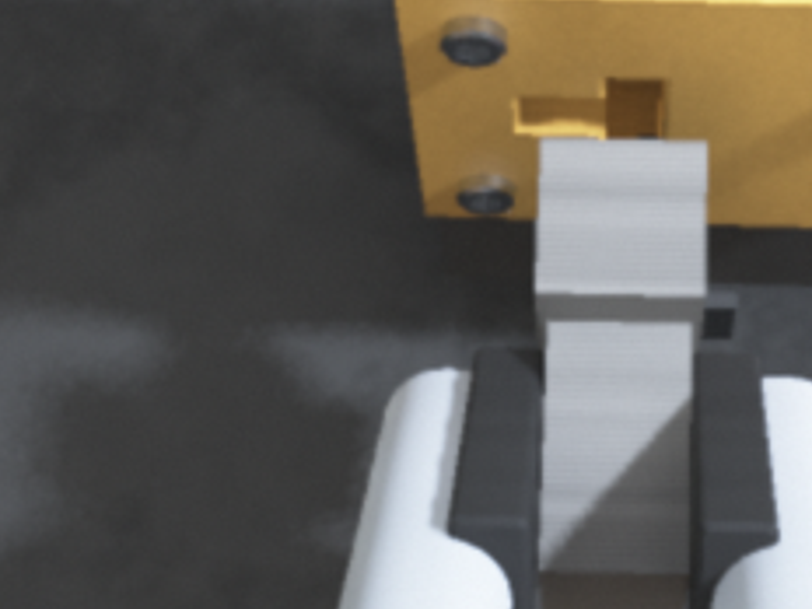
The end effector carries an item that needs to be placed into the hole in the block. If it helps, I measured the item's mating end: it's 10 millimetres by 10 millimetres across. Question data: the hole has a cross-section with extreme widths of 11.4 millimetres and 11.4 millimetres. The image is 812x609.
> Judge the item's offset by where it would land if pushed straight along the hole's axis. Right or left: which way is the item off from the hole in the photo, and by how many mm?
Right, 2.7 mm
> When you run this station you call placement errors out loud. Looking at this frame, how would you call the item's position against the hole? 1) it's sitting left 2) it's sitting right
2
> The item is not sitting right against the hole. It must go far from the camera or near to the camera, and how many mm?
Near to the camera, by 2.8 mm.
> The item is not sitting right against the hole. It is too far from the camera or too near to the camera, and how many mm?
Too far from the camera, by 2.8 mm.
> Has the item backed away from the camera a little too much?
Yes
